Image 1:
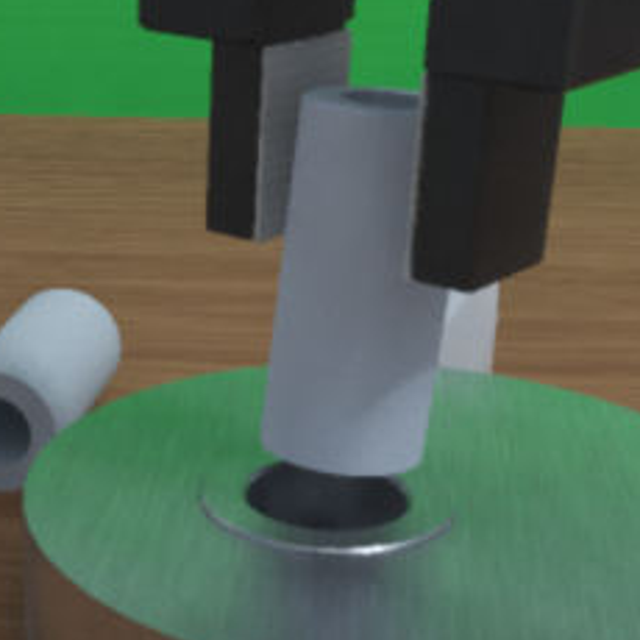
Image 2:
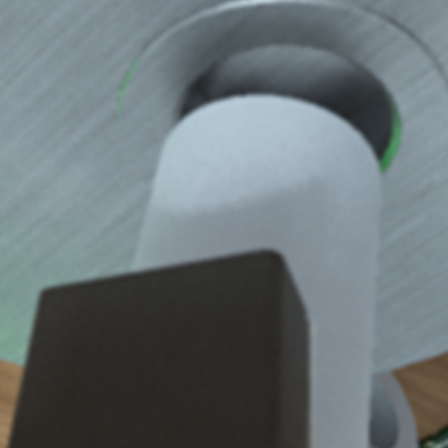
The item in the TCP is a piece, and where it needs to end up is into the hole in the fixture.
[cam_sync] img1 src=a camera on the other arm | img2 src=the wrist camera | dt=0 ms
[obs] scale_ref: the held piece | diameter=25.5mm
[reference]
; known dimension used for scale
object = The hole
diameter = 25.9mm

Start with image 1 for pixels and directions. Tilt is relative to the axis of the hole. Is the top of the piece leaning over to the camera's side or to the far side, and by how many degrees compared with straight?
To the far side, 3.4 degrees.
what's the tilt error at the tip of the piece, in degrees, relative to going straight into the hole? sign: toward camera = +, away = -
+3.4°
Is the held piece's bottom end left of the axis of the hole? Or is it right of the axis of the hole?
right
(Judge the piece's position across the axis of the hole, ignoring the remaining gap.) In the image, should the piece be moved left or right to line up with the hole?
Left
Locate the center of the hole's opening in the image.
[326, 492]
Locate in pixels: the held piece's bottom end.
[340, 445]
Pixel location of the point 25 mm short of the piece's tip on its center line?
[363, 291]
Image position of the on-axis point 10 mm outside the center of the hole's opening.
[331, 434]
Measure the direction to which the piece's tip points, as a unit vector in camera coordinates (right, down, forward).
[-0.07, 0.90, 0.43]
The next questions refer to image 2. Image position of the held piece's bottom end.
[270, 177]
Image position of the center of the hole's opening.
[286, 133]
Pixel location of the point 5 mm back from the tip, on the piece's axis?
[265, 210]
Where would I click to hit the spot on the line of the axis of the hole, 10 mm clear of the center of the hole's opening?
[285, 194]
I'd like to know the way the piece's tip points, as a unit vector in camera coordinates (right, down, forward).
[0.07, -0.66, 0.75]
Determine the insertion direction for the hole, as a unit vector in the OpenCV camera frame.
[-0.01, -0.66, 0.75]
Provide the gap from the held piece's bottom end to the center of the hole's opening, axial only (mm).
7.8
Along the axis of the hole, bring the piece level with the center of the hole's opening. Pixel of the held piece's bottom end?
[271, 130]
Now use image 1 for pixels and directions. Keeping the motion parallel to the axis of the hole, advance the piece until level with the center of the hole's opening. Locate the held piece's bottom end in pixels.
[337, 491]
